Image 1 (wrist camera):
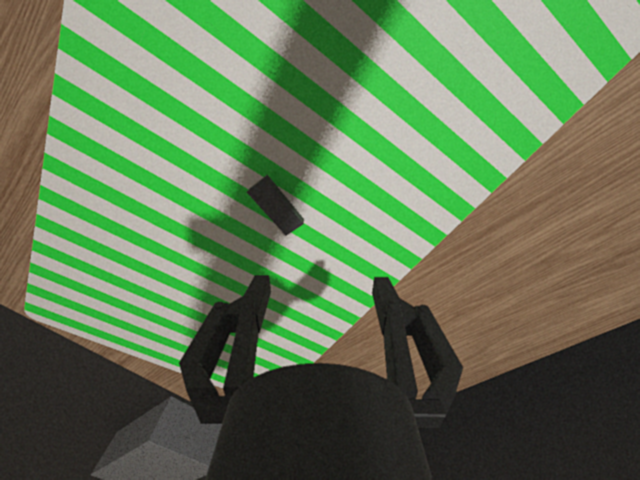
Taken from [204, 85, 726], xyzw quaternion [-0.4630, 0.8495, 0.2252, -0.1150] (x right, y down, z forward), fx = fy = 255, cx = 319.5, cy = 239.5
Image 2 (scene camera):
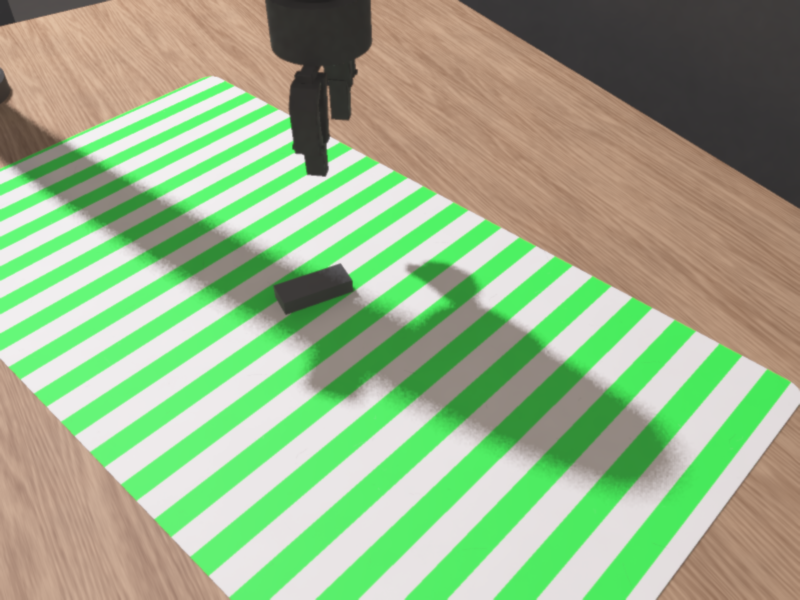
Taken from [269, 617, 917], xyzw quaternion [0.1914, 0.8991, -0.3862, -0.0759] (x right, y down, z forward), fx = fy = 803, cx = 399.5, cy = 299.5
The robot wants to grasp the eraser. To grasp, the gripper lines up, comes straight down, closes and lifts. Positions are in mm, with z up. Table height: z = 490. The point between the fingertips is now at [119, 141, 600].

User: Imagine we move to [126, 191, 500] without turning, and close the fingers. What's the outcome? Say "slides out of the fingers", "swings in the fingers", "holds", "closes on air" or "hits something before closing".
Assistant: slides out of the fingers
